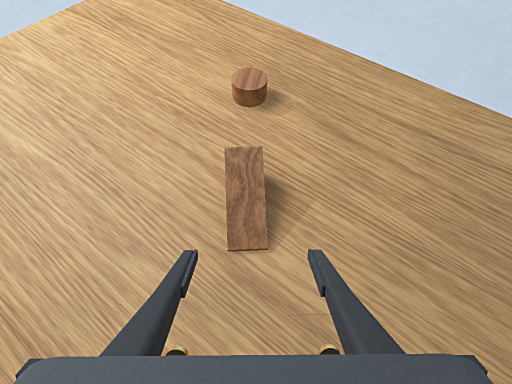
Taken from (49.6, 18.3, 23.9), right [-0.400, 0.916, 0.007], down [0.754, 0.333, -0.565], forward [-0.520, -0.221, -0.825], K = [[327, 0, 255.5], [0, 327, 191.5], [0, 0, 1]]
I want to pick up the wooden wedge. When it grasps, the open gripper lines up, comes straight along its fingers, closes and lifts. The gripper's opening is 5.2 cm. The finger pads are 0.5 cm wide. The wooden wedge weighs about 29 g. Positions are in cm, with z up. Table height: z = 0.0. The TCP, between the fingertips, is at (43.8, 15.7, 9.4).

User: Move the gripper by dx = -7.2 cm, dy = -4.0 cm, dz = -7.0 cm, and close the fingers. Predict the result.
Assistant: The fingers miss it, and close on air.

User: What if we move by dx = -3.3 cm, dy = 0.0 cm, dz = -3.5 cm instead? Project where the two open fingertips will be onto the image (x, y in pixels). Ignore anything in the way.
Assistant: (232, 232) and (316, 231)

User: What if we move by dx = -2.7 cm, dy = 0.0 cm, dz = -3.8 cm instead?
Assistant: (228, 242) and (313, 241)

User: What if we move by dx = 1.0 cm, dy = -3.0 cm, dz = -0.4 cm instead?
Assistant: (134, 252) and (241, 252)

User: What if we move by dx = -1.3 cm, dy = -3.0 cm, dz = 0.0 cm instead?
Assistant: (158, 210) and (259, 210)

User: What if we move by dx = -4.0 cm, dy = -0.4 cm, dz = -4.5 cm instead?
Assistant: (232, 228) and (312, 228)

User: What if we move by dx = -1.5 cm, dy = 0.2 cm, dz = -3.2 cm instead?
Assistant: (222, 255) and (312, 255)

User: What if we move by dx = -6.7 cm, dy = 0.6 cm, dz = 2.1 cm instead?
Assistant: (265, 132) and (364, 132)

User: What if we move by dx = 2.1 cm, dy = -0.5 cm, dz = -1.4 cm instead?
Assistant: (171, 300) and (280, 300)
